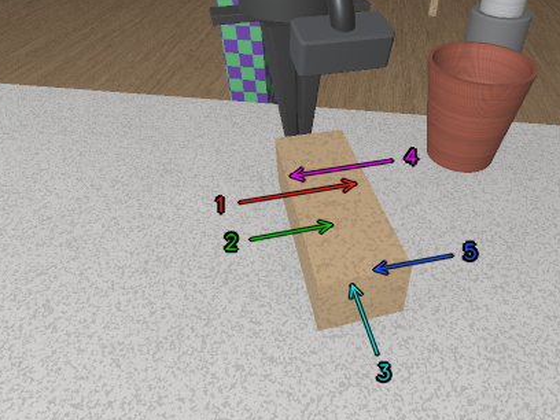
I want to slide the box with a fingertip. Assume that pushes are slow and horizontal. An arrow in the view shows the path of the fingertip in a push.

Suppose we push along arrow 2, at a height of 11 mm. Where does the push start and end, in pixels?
From (250, 239) to (330, 224)

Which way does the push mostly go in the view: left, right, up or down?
right

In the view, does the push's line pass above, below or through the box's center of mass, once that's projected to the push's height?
Through it

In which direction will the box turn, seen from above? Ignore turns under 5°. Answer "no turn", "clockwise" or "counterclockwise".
no turn
